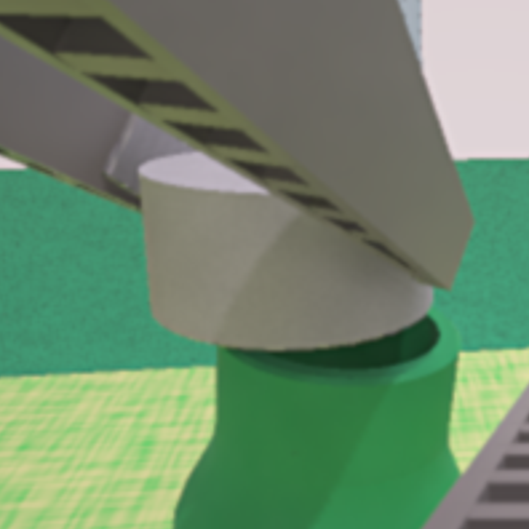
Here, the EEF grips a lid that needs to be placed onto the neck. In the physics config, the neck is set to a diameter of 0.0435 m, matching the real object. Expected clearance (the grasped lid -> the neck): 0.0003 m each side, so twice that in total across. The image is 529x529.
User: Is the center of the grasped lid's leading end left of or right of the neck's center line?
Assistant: left
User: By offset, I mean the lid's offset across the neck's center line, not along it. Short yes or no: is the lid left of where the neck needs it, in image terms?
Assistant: Yes
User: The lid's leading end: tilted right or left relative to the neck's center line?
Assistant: right
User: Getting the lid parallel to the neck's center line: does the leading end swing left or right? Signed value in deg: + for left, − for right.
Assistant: 4.4
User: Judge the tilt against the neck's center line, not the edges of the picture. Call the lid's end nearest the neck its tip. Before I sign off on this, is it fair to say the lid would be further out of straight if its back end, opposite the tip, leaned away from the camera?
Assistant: Yes
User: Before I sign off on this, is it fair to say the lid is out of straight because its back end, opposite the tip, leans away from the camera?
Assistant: Yes
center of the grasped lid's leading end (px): [297, 299]
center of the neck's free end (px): [343, 324]
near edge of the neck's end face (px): [343, 378]
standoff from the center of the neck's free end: 4.7 mm
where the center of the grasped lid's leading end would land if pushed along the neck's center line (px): [295, 323]
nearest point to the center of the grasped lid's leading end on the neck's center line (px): [344, 300]
